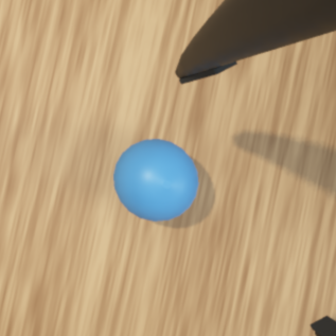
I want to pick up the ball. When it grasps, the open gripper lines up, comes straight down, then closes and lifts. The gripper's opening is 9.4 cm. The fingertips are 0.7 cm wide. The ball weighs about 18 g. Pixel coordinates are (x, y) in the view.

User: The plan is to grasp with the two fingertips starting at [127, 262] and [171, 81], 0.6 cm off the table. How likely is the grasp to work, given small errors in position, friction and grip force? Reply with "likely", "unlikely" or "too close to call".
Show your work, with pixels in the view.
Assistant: Way in: clear.
The fingers overlap it by 3.3 cm from their tips.
Width at the pads: 3.8 cm
Once gripped, the pads press on it head-on.
Weight: about 18 g
Center of mass: [154, 179], 0.0 cm horizontally from the middle of where it's gripped
The pads can hold that.
Answer: likely
